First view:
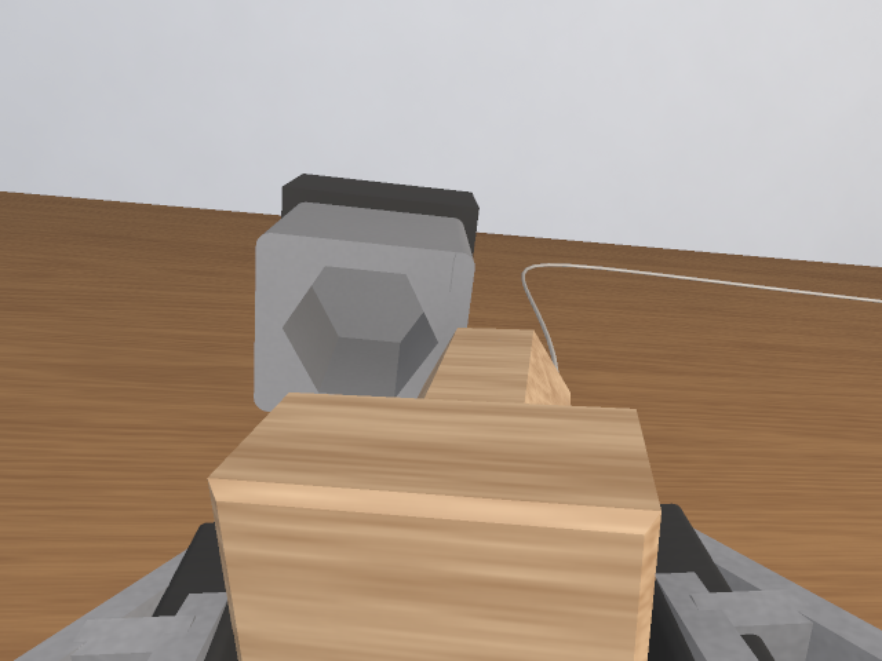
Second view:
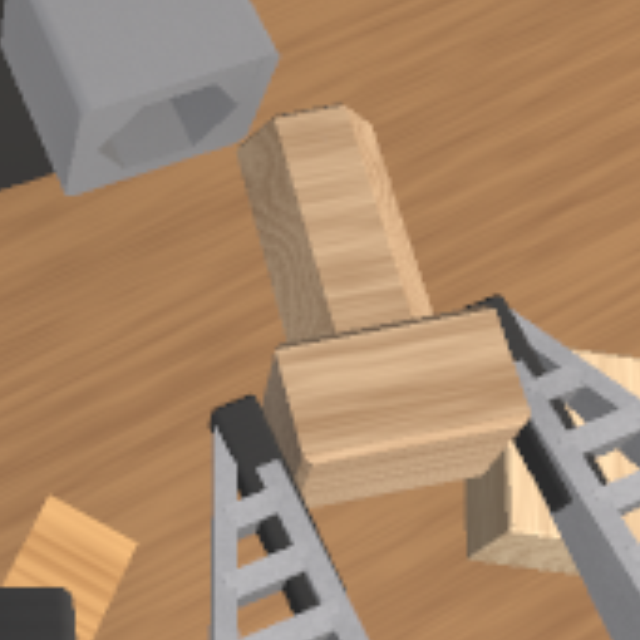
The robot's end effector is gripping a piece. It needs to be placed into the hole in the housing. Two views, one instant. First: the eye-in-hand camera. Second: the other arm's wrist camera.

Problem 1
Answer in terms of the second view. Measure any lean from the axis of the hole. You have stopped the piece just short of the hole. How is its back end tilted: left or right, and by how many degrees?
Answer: Left, 11°

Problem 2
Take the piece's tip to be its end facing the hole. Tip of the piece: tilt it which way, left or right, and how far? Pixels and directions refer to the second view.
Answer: 11° to the left

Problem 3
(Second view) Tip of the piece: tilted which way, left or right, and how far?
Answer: 11° to the right

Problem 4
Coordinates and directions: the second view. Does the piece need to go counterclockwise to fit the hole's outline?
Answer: No

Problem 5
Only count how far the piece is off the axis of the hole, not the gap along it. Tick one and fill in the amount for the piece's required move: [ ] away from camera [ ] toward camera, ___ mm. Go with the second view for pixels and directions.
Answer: Toward camera, 10.6 mm

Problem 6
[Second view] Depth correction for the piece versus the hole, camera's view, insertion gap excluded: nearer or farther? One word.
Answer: nearer

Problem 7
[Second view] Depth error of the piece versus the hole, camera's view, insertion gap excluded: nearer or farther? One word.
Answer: farther

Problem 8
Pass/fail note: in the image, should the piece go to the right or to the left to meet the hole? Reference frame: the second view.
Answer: To the left

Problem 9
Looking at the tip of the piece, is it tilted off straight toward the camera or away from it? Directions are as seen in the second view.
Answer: Away

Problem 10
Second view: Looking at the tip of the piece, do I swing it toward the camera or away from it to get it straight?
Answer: Toward
